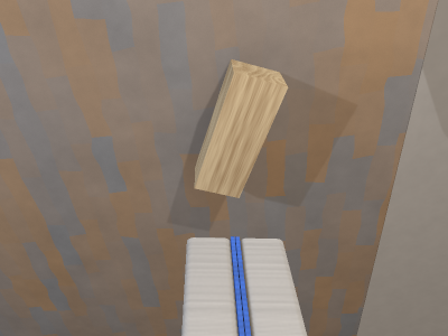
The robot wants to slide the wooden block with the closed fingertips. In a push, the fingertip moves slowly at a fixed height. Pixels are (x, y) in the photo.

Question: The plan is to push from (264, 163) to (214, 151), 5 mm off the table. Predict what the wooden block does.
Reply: It slides, and turns clockwise by about 35° (seen from above).
